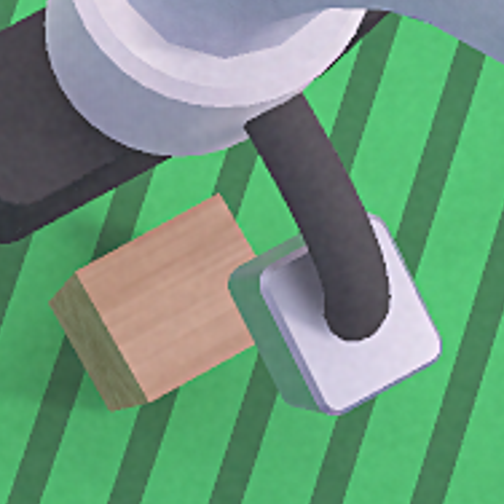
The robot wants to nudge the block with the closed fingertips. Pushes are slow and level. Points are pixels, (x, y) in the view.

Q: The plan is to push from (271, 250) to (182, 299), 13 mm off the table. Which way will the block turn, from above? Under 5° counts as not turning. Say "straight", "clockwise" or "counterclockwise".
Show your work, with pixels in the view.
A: In the view, it goes mostly left.
The center of mass is at (160, 311). Projected to the push's height, it's at (146, 319).
The push's line passes through the center of mass.
Pushing left, through the center of mass, slides it with almost no turn.
Answer: straight
